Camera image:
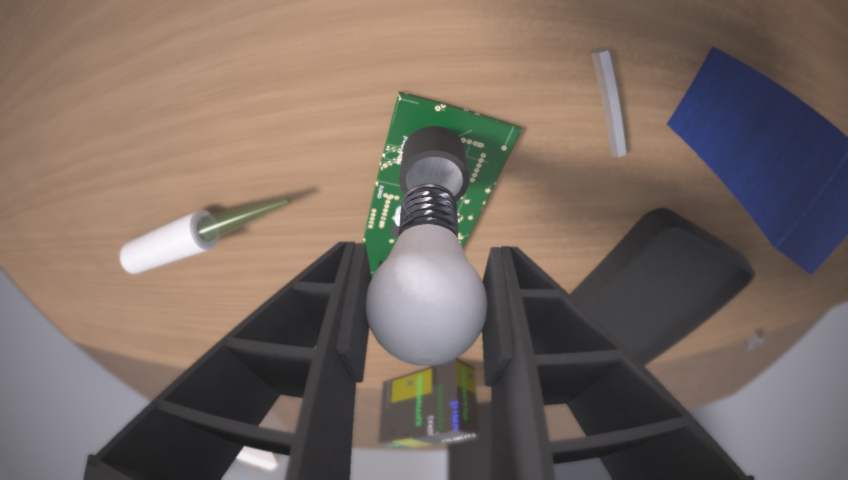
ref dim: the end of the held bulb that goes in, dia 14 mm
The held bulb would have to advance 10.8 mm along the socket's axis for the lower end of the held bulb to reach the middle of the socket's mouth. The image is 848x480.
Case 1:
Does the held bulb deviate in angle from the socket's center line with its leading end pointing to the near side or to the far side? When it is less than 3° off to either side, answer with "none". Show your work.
Leading end at (429, 203)
30 mm back along its center line: (426, 309)
If it were straight, that would be at (428, 302)
The difference has a component of 7.0 px to the far side
At about 2.96 px/mm, that's 7.0 / 2.96 = 2.4 mm
Its tail end leans asin(2.4 / 30) = 5° that way, so its leading end points to the near side
So: Near side

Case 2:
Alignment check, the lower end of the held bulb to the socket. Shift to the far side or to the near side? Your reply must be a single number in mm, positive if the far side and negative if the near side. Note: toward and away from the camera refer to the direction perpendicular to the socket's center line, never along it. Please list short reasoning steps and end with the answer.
Leading end at (429, 203), socket at (434, 181)
Gap along the axis ≈ 10.8 mm
Pushed straight in, it lands at (429, 178)
Its miss has a component of 2.5 px to the near side
Scale that way ≈ 3.0 px/mm
Offset = 2.5 / 3.0 = 0.8 mm
So: 0.8

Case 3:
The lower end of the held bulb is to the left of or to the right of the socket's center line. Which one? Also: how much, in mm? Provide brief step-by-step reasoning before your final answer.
Leading end at (429, 203), socket at (434, 181)
Gap along the axis ≈ 10.8 mm
Pushed straight in, it lands at (429, 178)
Its miss has a component of 4.8 px left
Scale that way ≈ 3.65 px/mm
Offset = 4.8 / 3.65 = 1.3 mm
So: Left, 1.3 mm

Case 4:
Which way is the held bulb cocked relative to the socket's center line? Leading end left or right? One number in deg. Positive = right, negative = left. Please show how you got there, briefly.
Leading end at (429, 203)
30 mm back along its center line: (426, 309)
If it were straight, that would be at (428, 302)
The difference has a component of 2.5 px left
At about 5.23 px/mm, that's 2.5 / 5.23 = 0.5 mm
Its tail end leans asin(0.5 / 30) = 1° that way, so its leading end points right
So: 1

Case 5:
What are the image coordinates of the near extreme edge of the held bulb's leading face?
(429, 182)

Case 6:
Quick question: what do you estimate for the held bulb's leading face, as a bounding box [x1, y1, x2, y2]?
[402, 182, 456, 221]

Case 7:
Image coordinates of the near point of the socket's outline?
(434, 156)

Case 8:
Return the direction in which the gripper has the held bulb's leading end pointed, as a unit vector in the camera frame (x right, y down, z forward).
[0.03, -0.75, 0.66]

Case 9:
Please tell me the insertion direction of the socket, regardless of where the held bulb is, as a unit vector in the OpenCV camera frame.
[0.01, -0.70, 0.71]

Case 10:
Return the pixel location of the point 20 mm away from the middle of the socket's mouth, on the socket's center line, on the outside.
(434, 230)

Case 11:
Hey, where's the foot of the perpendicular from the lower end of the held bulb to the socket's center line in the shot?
(434, 205)
